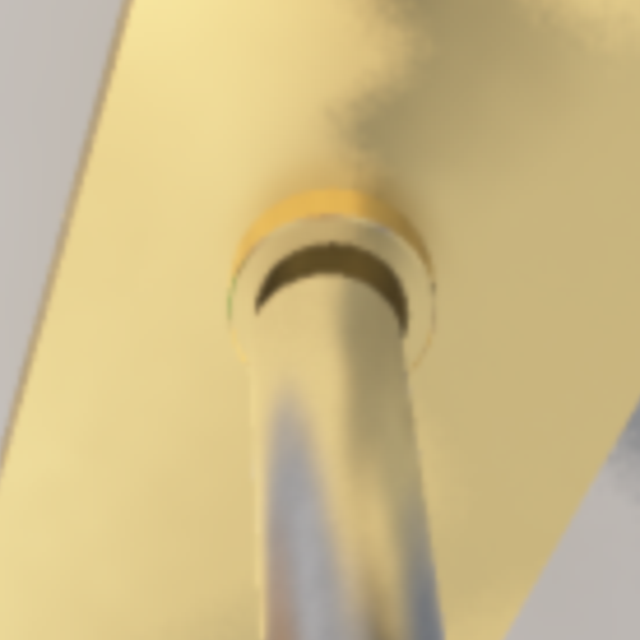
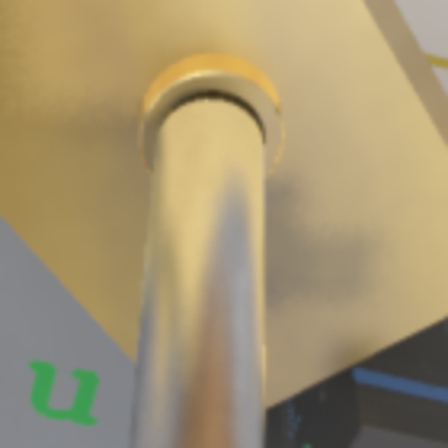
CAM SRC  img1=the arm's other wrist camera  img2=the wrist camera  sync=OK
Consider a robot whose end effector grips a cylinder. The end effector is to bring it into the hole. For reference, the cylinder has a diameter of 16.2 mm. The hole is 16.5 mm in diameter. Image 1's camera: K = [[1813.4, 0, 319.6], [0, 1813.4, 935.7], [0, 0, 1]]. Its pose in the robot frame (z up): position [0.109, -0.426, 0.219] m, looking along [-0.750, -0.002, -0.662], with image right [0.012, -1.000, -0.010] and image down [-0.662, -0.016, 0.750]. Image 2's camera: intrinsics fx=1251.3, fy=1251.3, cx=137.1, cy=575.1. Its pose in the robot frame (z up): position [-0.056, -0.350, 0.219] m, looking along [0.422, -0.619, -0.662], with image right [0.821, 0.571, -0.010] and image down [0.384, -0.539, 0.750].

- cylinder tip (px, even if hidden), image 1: (324, 341)
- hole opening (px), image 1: (331, 315)
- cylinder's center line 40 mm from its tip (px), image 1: (347, 582)
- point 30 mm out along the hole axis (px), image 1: (329, 480)
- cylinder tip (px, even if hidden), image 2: (209, 145)
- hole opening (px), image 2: (211, 141)
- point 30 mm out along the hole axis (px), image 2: (217, 254)
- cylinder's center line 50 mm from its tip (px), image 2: (200, 367)
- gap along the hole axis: 3.4 mm
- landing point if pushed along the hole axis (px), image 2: (208, 134)
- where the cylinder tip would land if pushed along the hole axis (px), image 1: (325, 324)

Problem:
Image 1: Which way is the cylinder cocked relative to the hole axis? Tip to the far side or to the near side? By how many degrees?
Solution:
near side, 1°

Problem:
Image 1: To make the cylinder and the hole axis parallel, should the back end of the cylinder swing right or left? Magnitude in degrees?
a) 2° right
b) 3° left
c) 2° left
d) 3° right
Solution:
b

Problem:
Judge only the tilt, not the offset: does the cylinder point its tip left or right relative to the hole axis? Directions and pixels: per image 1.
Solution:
left

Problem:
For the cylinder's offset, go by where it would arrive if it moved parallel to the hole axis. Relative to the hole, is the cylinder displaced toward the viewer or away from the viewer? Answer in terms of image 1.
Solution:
Away from the viewer

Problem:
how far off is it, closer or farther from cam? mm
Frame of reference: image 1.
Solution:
farther, 1.1 mm

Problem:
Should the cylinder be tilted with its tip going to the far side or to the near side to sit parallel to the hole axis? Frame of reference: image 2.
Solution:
far side
